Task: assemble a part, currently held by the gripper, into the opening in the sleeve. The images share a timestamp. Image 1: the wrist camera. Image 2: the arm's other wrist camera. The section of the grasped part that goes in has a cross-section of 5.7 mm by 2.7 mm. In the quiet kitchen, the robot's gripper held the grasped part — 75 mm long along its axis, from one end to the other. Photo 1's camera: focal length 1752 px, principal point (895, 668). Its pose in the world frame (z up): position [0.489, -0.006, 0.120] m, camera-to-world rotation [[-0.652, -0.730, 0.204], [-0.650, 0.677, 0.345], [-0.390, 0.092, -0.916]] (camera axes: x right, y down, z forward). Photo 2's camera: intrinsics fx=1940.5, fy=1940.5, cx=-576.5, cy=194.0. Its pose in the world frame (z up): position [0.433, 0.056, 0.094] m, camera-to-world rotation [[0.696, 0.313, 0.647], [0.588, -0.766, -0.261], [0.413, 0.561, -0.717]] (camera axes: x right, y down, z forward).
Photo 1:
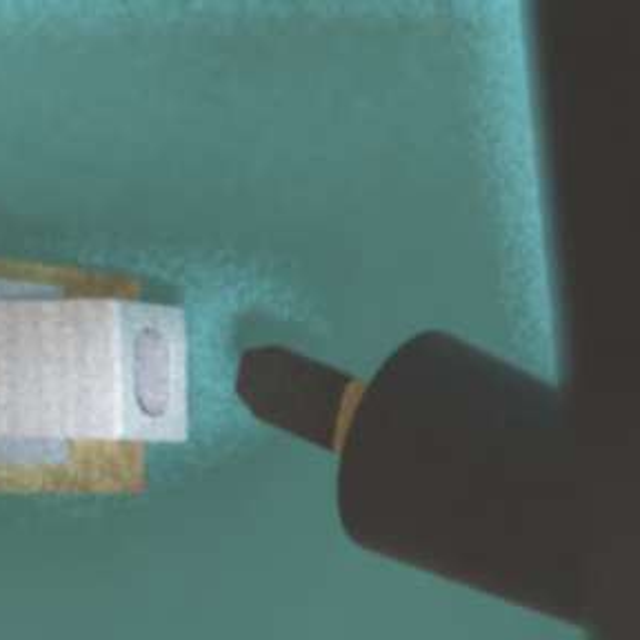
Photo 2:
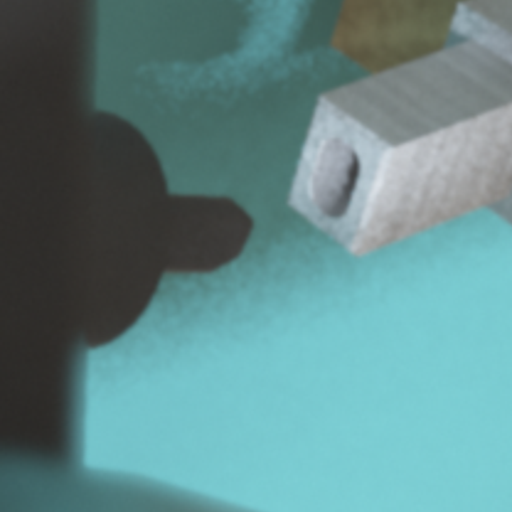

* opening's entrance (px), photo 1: (154, 372)
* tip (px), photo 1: (244, 372)
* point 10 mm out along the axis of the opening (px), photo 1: (260, 373)
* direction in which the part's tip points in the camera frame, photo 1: [-0.89, -0.38, 0.23]
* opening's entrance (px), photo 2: (334, 177)
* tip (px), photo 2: (238, 235)
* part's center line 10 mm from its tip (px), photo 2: (127, 231)
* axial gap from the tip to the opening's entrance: 10.2 mm
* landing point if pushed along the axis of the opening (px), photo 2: (353, 191)
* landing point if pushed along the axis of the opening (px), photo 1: (135, 371)

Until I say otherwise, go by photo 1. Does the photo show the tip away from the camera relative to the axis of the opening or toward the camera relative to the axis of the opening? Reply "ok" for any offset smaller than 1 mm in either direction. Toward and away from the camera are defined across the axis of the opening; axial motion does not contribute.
toward

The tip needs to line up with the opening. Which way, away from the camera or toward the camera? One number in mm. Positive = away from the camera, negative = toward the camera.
1.8

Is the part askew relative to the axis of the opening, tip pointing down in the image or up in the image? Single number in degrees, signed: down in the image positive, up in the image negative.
-20

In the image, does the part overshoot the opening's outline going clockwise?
No.

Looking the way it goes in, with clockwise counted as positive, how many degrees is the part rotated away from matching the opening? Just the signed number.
-7

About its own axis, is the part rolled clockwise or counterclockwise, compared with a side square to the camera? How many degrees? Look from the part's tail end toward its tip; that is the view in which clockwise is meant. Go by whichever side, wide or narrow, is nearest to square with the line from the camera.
counterclockwise, 19°

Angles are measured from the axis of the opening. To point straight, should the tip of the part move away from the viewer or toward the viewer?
away
